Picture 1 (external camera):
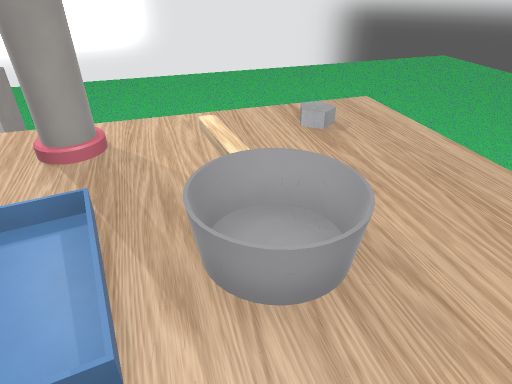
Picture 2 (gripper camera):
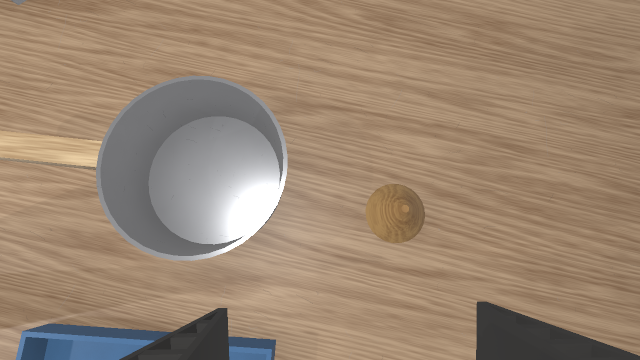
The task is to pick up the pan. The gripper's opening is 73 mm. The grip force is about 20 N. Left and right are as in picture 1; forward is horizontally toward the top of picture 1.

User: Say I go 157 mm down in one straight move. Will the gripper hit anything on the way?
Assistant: No
